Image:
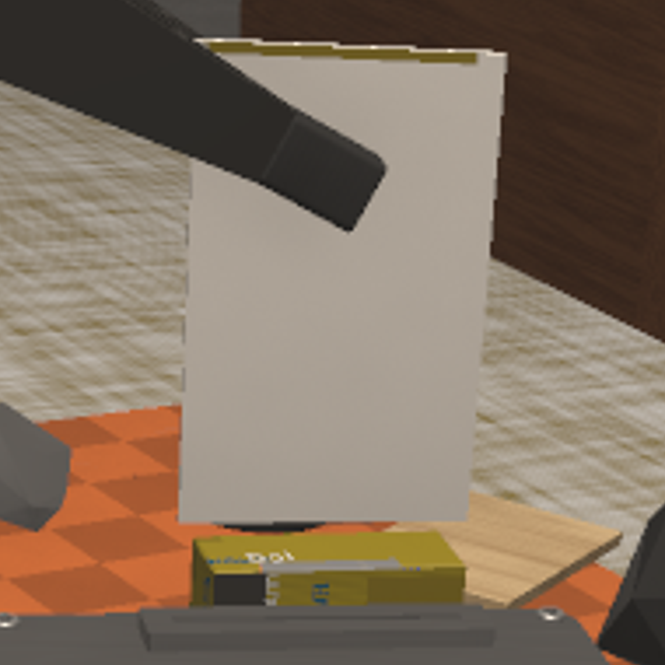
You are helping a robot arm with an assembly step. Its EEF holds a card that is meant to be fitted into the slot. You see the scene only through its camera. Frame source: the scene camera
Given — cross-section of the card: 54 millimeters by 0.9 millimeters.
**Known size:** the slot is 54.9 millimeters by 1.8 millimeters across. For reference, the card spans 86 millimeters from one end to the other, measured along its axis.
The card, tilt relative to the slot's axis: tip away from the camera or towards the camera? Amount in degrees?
0°
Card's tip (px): (324, 522)
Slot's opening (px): (319, 618)
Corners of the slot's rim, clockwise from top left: (174, 618), (457, 614), (459, 618), (176, 621)
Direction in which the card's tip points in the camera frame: [-0.10, 0.89, 0.45]
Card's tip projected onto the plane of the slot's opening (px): (318, 618)
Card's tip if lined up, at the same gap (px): (325, 522)
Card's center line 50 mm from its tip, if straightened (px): (342, 254)
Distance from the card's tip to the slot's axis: 0.2 mm
